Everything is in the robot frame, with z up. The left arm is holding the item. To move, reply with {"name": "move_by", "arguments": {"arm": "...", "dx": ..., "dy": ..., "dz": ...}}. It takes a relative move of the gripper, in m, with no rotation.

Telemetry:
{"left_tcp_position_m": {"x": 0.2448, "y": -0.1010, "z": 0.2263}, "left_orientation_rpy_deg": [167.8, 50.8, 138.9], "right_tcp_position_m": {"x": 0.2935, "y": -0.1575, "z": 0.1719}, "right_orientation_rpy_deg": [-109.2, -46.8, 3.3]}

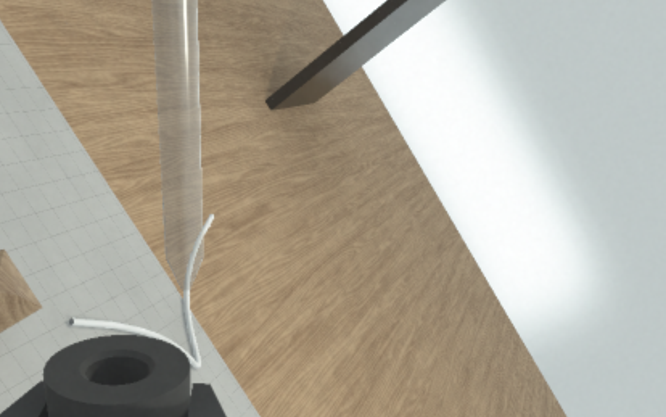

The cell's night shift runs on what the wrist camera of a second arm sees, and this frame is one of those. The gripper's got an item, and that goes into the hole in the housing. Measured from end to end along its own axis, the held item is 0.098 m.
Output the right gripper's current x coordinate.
0.2935

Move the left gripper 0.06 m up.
{"name": "move_by", "arguments": {"arm": "left", "dx": 0.0000, "dy": 0.0000, "dz": 0.0600}}
